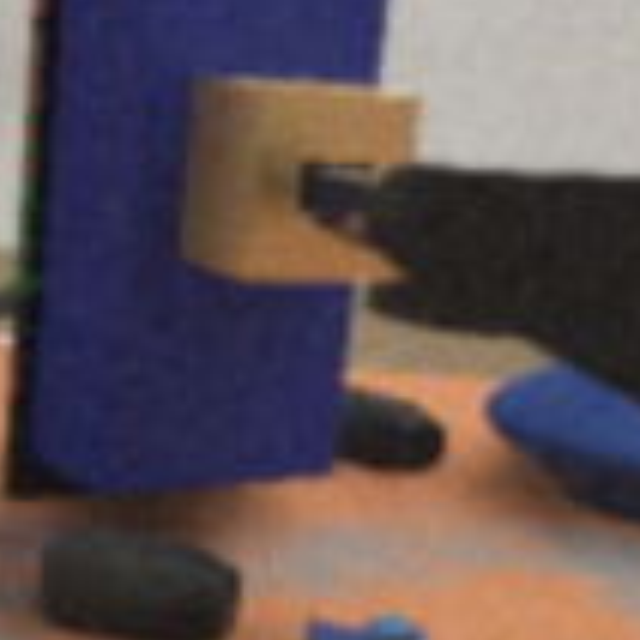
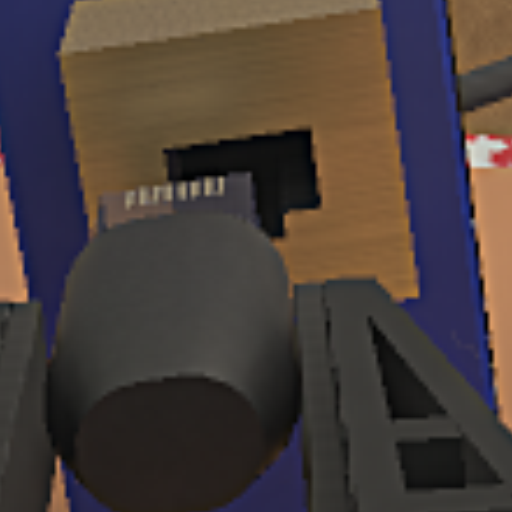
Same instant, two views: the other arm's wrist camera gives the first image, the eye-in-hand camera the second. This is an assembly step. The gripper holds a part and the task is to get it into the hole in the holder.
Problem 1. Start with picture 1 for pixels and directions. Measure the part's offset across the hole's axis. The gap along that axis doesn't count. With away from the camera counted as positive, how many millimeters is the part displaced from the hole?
-5 mm
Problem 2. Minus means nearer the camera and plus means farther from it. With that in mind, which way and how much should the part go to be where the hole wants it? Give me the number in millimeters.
+5 mm
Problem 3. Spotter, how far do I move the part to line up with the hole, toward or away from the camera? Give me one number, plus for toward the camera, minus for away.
-5 mm
